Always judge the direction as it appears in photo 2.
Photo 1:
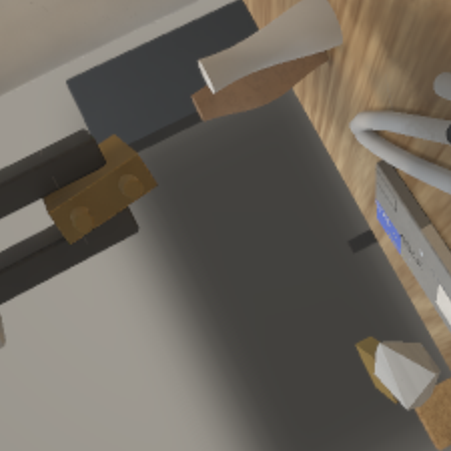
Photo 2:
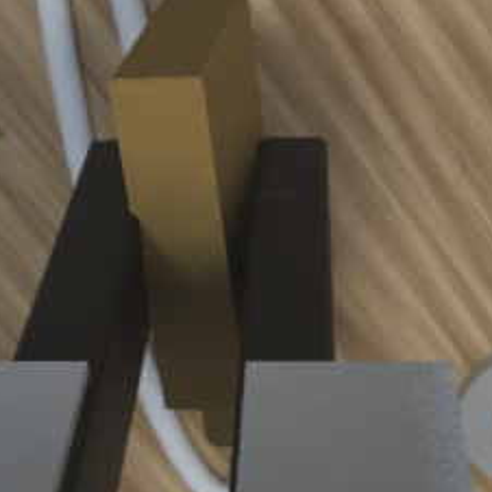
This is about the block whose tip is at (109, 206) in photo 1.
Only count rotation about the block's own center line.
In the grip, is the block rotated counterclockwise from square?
No
